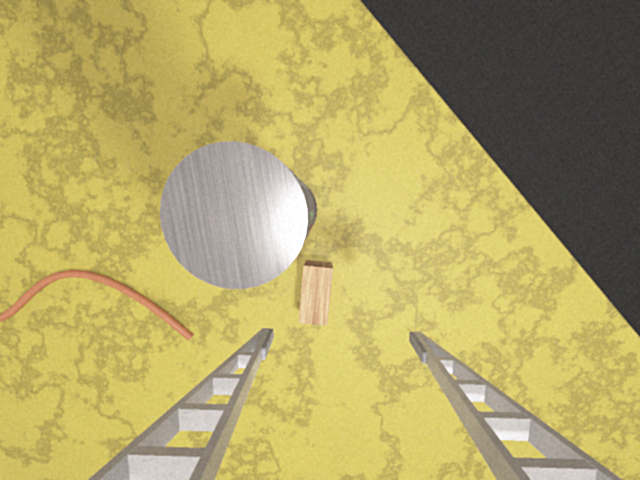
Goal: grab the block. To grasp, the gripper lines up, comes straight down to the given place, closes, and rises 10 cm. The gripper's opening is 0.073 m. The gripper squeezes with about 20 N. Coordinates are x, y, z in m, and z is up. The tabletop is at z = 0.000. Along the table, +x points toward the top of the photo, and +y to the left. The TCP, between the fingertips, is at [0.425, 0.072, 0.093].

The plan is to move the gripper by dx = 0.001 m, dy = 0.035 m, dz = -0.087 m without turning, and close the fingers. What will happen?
It's held firmly, and lifts cleanly.

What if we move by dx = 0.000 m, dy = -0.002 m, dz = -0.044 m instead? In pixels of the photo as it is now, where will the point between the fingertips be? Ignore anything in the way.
[339, 304]

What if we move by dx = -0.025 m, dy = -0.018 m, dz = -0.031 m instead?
[365, 347]

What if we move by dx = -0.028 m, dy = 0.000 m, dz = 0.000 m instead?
[340, 381]

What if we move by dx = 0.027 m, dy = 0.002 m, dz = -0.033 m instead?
[335, 270]
